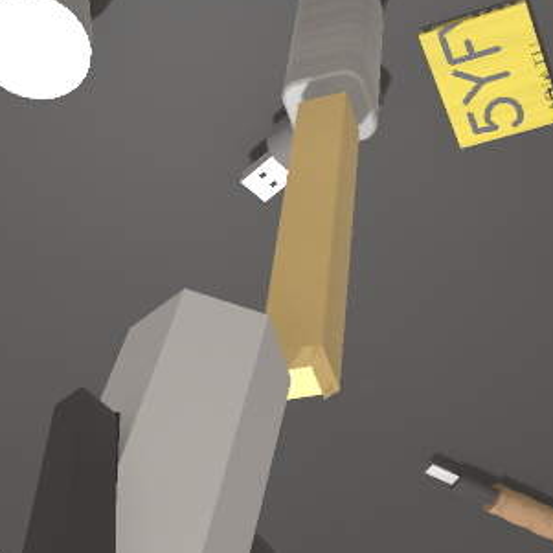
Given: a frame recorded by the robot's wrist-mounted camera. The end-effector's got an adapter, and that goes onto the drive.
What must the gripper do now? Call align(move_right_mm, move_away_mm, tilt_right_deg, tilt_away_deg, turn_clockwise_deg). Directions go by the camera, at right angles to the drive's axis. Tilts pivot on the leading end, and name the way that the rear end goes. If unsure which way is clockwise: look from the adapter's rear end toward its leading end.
align(12.7, 4.2, 5, 0, -3)
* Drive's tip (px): (298, 383)
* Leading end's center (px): (210, 352)
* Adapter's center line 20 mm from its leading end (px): (176, 458)
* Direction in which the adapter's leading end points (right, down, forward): [0.21, -0.59, 0.78]
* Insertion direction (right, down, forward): [0.13, -0.61, 0.78]
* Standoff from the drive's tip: 1 mm
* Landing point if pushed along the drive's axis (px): (212, 347)
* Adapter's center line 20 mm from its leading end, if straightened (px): (188, 461)
